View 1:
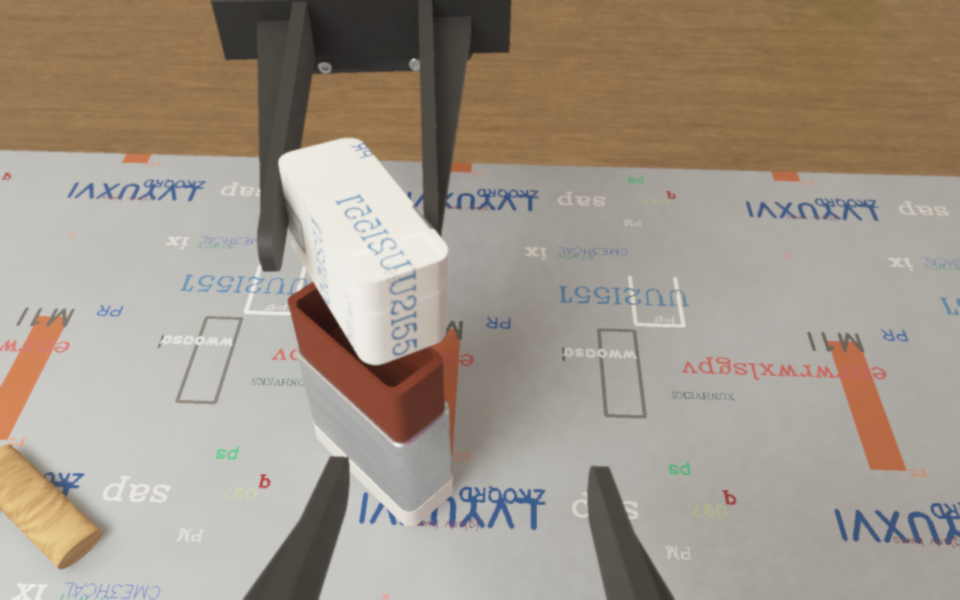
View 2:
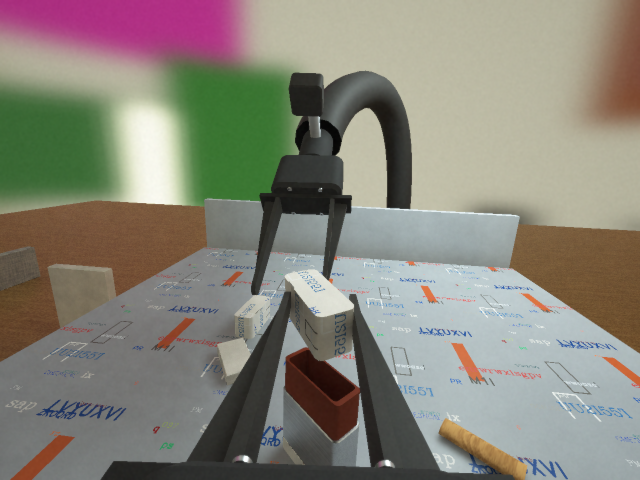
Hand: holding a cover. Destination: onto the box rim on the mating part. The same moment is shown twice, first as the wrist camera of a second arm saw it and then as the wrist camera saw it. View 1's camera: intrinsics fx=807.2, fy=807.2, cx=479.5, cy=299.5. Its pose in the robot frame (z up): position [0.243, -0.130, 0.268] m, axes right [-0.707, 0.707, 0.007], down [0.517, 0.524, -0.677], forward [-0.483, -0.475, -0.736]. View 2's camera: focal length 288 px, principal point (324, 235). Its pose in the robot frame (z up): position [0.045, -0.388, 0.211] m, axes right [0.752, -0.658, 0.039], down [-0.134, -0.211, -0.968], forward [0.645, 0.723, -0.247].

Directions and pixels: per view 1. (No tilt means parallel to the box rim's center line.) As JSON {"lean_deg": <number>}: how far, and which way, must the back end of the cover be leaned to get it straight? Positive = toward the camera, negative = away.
{"lean_deg": 3}
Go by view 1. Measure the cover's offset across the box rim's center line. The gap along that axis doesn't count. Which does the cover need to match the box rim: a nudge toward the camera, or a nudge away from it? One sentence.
It needs a nudge away from the camera.
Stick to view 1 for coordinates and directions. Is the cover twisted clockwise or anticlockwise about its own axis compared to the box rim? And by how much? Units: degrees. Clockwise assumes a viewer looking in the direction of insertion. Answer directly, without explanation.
clockwise, 16°
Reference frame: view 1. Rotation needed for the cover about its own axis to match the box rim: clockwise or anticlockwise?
anticlockwise
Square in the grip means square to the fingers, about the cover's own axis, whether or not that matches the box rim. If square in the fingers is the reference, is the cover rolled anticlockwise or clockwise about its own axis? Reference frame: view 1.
anticlockwise
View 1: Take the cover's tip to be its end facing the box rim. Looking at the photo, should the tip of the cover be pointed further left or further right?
It should be pointed further right.
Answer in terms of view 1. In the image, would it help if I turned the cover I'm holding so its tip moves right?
Yes
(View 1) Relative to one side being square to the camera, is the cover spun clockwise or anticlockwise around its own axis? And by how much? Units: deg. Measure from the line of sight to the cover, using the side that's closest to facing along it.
anticlockwise, 21°
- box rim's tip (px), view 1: (362, 328)
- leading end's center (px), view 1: (364, 284)
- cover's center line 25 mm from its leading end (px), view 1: (359, 213)
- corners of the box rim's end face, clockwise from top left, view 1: (283, 299), (334, 268), (447, 359), (395, 399)
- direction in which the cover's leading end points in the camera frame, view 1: [-0.04, 0.72, 0.69]
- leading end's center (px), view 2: (316, 328)
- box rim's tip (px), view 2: (320, 372)
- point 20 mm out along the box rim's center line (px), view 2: (321, 345)
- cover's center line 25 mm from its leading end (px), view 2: (315, 294)
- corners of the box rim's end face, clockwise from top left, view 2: (283, 357), (306, 346), (362, 390), (337, 407)
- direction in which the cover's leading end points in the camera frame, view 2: [0.00, 0.95, 0.31]
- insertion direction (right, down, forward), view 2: [-0.04, 0.97, 0.25]
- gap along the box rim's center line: 27.6 mm
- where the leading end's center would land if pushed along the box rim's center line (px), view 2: (315, 364)
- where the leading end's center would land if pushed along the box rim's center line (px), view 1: (373, 347)
